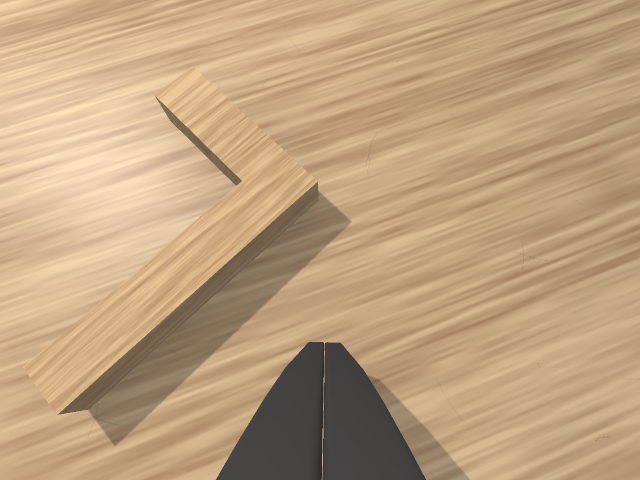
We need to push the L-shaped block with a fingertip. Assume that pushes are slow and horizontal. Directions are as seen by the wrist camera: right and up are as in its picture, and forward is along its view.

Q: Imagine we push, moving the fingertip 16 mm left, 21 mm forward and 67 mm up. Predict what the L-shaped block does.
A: It slides, and turns counterclockwise by about 15° (seen from above).
